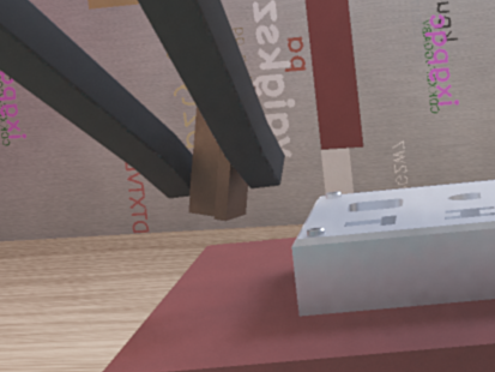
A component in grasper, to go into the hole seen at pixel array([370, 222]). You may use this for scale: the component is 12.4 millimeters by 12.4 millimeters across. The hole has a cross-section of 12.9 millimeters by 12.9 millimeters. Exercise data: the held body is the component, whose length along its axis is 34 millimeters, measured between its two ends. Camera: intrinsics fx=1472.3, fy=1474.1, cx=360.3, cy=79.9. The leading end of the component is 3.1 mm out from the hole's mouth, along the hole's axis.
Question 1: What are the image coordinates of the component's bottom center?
(214,214)

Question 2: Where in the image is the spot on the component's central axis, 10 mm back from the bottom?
(217,176)

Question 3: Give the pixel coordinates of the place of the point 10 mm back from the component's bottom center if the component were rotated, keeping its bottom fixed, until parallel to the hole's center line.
(210,176)

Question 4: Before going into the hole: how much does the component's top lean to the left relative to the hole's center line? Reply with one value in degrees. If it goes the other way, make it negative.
-11

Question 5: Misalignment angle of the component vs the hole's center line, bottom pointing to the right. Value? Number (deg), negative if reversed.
-11

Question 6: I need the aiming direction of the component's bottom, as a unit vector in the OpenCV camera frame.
[-0.08, 0.99, 0.09]

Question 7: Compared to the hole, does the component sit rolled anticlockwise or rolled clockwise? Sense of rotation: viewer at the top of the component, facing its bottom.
Clockwise

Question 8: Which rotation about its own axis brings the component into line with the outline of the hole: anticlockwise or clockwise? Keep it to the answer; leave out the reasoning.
Anticlockwise

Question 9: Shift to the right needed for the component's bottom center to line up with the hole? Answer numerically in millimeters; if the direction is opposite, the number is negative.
39

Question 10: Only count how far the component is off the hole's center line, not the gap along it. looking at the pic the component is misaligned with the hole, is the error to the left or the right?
to the left

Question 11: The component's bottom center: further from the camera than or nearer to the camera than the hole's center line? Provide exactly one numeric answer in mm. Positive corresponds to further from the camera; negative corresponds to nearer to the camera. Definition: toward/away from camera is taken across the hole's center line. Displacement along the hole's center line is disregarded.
20

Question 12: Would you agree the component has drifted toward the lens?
No

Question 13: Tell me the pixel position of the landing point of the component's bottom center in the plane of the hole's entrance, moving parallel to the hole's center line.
(215,226)
